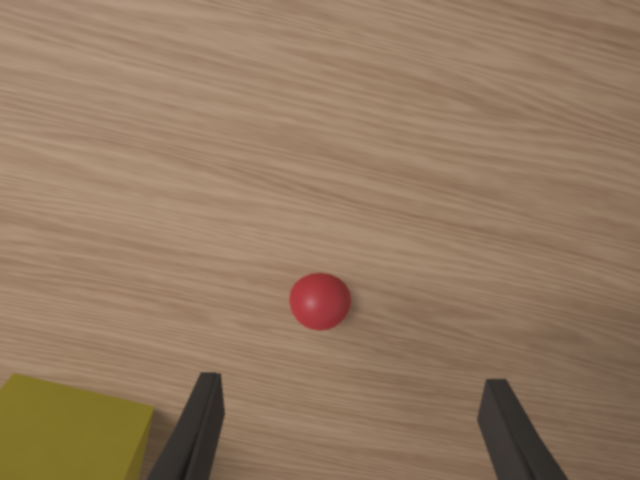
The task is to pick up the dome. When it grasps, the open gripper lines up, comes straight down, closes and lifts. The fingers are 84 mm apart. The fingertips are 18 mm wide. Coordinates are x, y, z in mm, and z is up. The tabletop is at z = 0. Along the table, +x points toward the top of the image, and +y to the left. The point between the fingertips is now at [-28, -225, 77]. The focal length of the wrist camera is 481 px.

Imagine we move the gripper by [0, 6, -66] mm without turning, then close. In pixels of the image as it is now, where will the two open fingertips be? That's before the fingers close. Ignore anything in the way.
[239, 284] and [426, 288]

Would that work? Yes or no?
No
